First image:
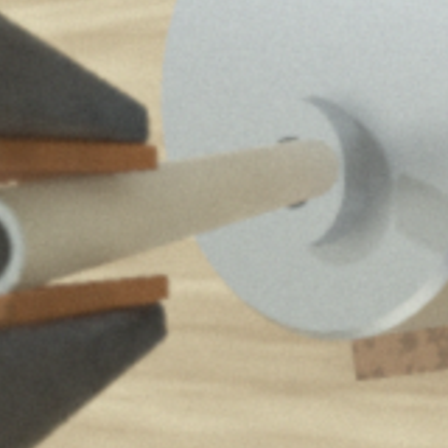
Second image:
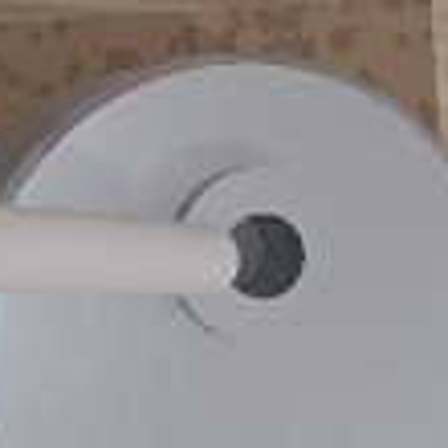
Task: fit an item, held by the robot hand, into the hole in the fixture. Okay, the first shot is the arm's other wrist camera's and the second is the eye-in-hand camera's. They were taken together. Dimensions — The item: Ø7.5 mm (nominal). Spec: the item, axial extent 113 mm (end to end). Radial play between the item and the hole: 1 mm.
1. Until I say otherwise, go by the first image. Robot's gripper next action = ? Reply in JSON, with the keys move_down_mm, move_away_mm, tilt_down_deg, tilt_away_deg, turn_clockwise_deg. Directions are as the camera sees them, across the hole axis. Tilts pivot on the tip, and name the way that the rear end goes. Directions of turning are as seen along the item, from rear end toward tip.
{"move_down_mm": 0.5, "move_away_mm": 7.3, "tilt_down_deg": -2, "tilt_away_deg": 34, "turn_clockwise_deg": 0}
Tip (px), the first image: (310, 167)
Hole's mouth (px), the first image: (290, 172)
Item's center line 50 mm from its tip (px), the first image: (210, 191)
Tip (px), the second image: (205, 260)
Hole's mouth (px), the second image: (263, 256)
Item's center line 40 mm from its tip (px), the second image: (50, 250)
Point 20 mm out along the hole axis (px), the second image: (315, 264)
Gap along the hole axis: 0.0037 m
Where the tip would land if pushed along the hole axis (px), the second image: (197, 258)
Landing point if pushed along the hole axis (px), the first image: (330, 166)
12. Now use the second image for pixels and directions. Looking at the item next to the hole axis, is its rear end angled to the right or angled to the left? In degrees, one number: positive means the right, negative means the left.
-34
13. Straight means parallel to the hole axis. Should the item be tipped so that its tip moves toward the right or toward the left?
Its tip should move toward the left.
